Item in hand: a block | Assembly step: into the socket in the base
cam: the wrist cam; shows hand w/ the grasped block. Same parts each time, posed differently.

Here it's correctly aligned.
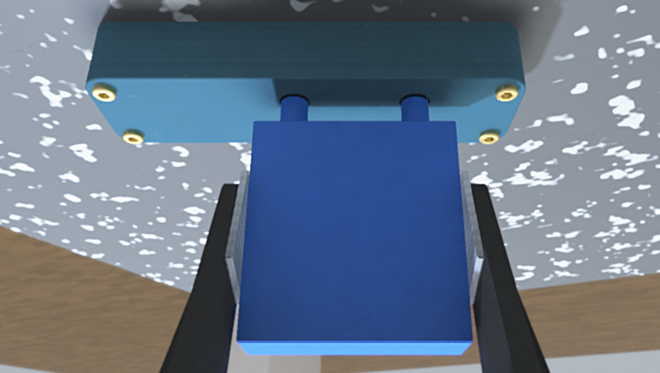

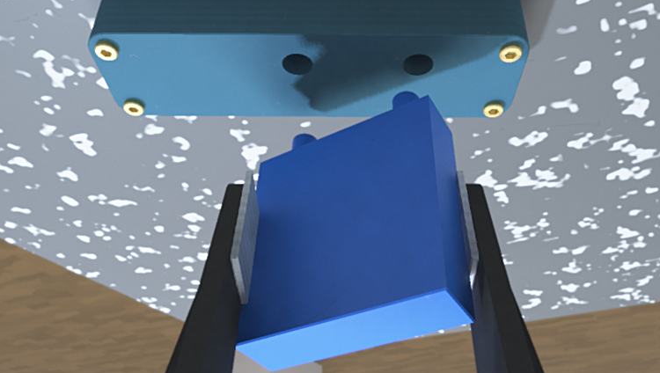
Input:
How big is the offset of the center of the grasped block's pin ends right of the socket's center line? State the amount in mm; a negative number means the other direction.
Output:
-1.0
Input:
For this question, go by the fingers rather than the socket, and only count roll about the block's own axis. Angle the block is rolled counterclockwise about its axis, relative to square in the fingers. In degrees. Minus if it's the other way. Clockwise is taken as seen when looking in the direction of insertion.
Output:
+30
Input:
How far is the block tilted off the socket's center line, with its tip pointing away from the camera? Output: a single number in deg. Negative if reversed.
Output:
+9
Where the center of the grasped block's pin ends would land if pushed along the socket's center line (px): [354, 97]
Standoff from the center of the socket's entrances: 9.0 mm

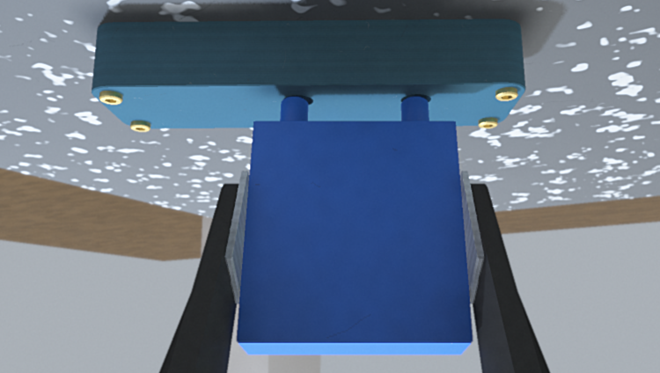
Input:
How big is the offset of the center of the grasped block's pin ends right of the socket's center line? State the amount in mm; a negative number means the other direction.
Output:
-0.7
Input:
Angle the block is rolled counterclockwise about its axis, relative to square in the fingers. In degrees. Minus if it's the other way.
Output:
0
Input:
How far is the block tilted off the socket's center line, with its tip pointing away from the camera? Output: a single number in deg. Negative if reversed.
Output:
+12
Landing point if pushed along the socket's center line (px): [354, 96]
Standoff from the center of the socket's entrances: 1.8 mm

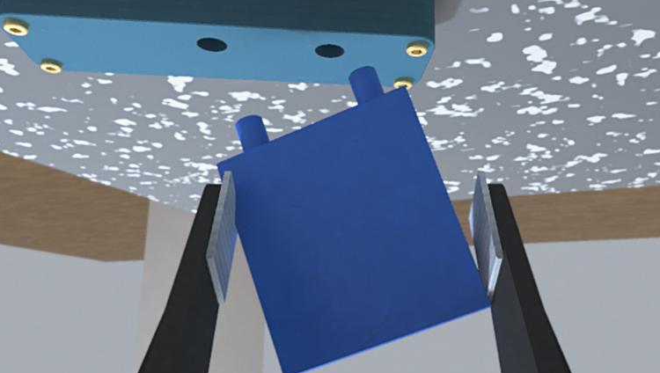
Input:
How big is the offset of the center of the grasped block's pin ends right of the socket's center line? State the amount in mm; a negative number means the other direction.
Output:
+9.5
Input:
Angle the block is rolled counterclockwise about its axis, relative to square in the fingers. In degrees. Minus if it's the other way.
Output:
+13
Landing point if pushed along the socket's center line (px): [305, 37]
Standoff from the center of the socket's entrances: 17.5 mm

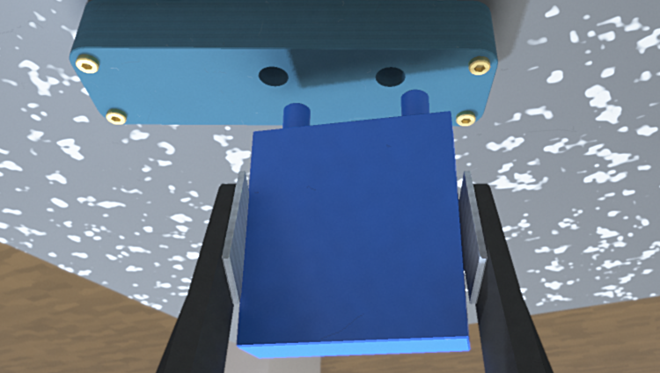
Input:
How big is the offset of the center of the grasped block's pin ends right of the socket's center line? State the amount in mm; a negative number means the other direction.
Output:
+6.6
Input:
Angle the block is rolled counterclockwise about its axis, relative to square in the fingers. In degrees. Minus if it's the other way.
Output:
+11
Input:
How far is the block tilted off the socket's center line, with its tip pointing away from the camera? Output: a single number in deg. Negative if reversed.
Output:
-6
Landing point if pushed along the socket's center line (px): [355, 78]
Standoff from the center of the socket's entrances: 9.0 mm

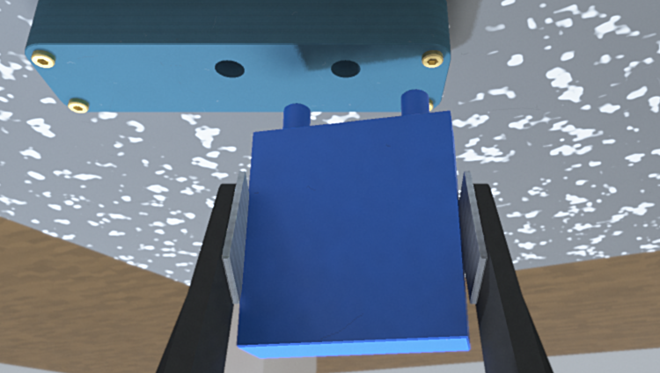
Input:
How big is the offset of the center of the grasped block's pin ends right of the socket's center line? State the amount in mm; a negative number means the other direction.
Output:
+19.3
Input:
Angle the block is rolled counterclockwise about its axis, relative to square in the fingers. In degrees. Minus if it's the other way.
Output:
+12
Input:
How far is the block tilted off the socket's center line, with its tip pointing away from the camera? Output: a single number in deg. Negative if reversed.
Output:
0
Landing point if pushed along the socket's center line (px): [354, 67]
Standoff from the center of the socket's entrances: 11.9 mm

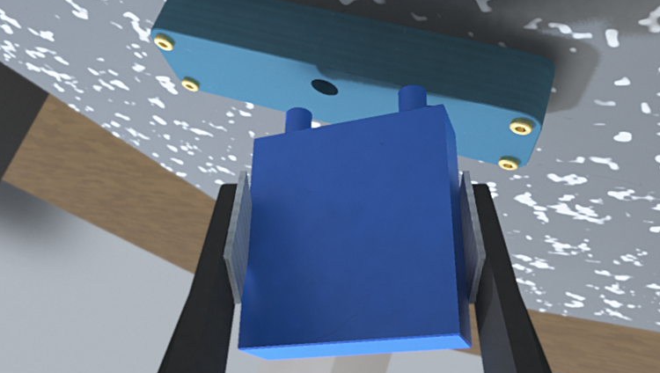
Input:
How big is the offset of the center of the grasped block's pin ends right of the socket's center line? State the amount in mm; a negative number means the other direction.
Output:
-6.4
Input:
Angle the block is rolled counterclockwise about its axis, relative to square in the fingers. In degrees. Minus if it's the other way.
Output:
+19
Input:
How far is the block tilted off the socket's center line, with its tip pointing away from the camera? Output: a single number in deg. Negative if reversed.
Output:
+7
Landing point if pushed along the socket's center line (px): [360, 83]
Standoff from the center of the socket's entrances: 6.5 mm

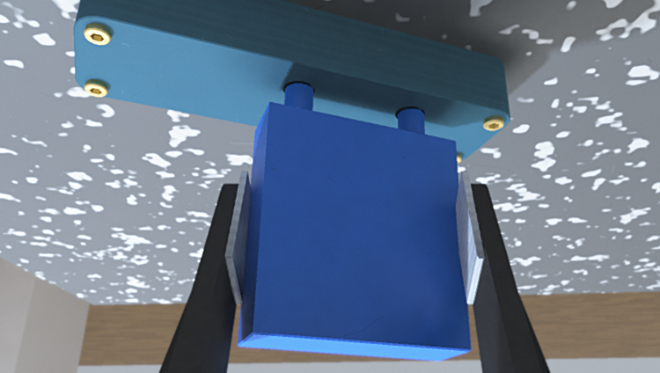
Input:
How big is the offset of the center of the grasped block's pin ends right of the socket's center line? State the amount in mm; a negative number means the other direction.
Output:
+0.2
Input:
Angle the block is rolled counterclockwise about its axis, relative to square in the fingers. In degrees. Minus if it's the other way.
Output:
-22
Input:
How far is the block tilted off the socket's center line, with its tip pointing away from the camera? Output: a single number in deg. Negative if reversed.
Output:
0
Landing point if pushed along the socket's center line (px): [356, 101]
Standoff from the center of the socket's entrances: 0.2 mm
